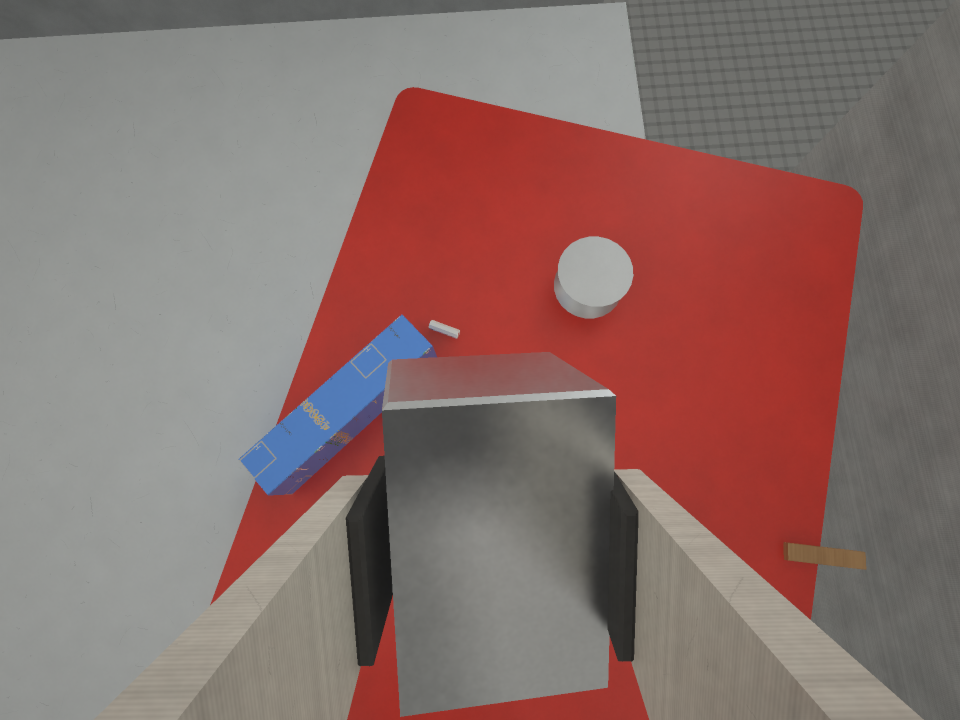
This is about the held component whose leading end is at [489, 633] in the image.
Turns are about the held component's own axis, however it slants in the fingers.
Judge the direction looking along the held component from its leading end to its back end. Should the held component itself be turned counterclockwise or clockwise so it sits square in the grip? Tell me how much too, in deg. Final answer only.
9 degrees counterclockwise
